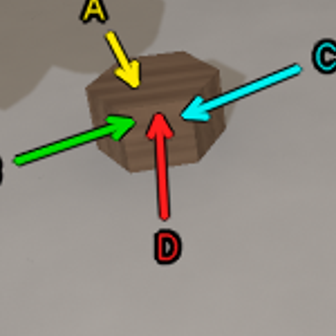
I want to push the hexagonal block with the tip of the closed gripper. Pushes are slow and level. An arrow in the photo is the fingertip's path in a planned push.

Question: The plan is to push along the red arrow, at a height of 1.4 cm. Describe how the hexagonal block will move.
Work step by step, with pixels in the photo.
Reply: The push goes from [164, 216] to [158, 117].
In the photo, it goes mostly up.
The center of mass is at [158, 109].
The push's line passes through the center of mass.
Pushing up, through the center of mass, slides it with almost no turn.
Answer: It slides along with almost no turn.
